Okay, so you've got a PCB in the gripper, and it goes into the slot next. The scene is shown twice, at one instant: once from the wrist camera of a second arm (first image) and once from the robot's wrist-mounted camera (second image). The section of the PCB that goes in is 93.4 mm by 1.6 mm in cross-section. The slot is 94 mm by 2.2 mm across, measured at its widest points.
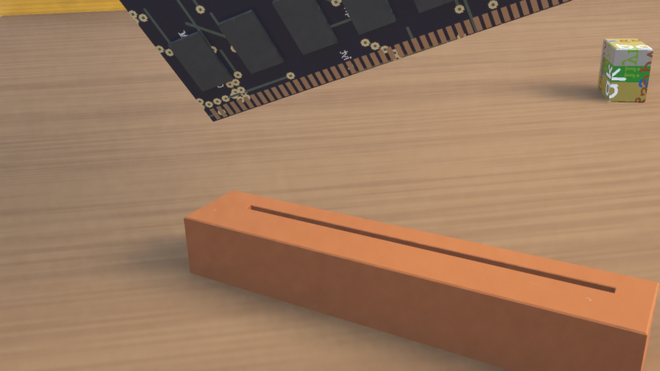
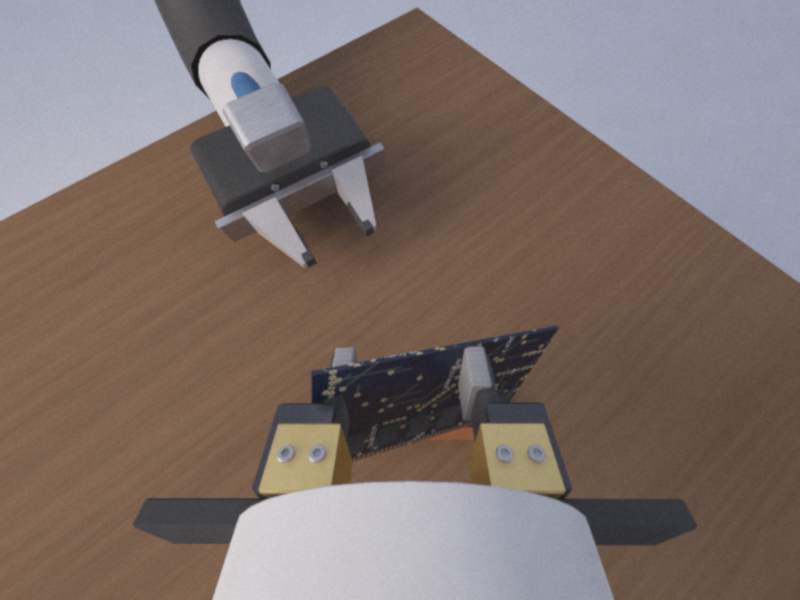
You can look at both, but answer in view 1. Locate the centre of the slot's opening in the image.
(405, 242)
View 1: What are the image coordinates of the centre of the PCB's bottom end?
(381, 63)
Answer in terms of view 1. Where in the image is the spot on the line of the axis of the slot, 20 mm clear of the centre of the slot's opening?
(407, 164)
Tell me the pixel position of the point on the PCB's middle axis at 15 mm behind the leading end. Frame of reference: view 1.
(354, 10)
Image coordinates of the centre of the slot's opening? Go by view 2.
(398, 425)
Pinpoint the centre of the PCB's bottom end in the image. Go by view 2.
(416, 440)
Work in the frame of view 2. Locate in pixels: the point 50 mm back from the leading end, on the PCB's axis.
(445, 371)
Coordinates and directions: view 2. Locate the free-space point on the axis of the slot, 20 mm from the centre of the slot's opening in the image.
(397, 425)
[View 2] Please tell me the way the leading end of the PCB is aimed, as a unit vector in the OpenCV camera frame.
[-0.18, 0.77, 0.61]
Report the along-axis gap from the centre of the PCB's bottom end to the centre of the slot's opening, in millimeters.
41.3 mm
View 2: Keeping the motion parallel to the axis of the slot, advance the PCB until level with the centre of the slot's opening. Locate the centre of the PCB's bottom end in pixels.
(414, 436)
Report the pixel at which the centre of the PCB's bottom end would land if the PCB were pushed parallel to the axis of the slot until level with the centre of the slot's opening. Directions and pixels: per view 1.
(381, 225)
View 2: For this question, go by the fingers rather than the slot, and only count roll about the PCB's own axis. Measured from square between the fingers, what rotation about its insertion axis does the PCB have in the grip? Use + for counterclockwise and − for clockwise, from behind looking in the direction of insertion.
22°
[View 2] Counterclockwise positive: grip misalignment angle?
+22°
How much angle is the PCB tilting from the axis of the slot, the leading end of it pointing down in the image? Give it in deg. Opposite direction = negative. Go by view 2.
+30
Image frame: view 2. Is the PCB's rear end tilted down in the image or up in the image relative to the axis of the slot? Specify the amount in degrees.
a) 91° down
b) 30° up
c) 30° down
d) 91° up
b
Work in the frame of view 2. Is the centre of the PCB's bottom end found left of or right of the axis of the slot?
Right
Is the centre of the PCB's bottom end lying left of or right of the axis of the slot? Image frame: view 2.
Right
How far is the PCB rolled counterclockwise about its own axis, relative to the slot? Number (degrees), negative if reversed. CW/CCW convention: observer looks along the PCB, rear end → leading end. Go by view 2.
+19
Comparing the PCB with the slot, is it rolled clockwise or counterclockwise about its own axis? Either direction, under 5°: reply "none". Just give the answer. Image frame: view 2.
Counterclockwise
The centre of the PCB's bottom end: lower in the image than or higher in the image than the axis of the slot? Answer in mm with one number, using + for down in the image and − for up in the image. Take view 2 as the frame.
+5.9
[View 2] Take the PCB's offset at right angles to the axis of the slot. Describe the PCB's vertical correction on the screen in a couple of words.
Move it up
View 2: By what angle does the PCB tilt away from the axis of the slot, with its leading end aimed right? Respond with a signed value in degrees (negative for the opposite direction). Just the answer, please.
-11
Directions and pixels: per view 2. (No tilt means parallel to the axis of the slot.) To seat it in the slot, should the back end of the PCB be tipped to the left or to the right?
left
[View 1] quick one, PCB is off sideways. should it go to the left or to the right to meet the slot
to the right
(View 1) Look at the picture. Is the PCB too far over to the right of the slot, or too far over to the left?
left
